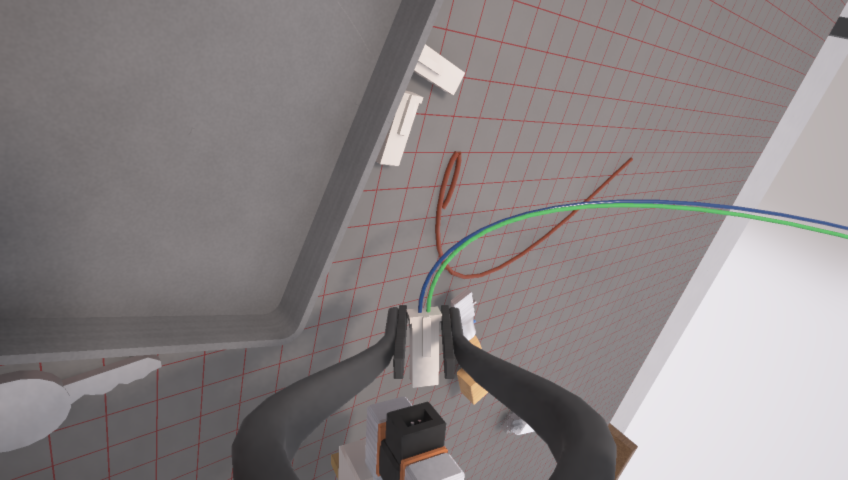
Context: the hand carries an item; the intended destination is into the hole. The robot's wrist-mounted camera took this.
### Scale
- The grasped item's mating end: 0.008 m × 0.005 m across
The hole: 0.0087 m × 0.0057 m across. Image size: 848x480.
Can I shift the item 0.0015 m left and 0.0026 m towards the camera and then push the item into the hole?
No. Tilt the item's rear end 4 deg right, pivoting on its leading end. Roll it 16 deg counterclockwise, as seen from its rear end. Then make that move, and guide it straight in.

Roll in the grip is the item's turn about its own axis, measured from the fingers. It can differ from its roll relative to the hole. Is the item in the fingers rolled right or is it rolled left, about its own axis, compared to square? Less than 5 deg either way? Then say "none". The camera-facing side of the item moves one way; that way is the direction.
right

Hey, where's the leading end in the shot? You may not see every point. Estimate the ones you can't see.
(424, 382)

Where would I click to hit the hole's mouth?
(416, 417)

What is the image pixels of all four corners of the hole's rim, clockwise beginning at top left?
(399, 415), (424, 408), (433, 419), (407, 427)

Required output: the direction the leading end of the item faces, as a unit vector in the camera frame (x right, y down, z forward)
[0.00, 0.95, 0.30]

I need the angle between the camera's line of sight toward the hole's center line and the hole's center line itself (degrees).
52 deg

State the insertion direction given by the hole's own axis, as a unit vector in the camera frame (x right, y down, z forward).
[-0.07, 0.95, 0.31]

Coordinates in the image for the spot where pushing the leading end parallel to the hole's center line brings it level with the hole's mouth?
(421, 412)

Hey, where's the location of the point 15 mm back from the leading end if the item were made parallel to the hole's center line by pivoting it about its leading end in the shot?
(427, 339)
